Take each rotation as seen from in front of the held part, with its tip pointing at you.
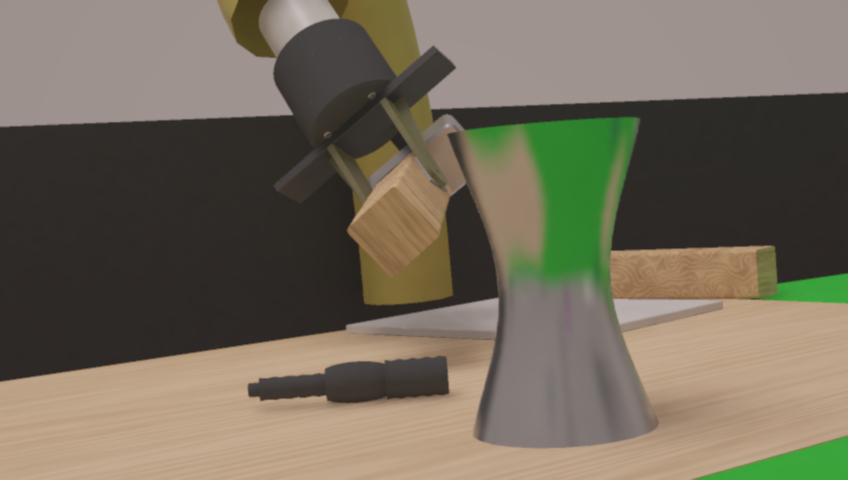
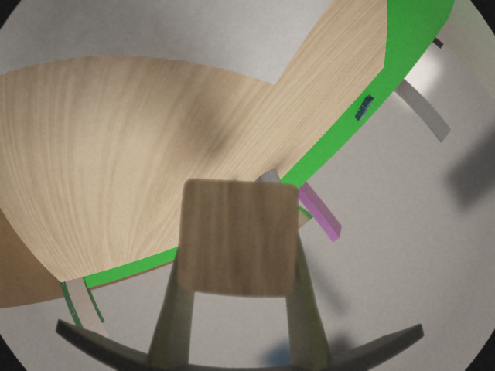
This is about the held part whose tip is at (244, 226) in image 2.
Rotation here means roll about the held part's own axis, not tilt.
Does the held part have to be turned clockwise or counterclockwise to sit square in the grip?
clockwise
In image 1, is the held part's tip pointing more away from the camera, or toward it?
toward
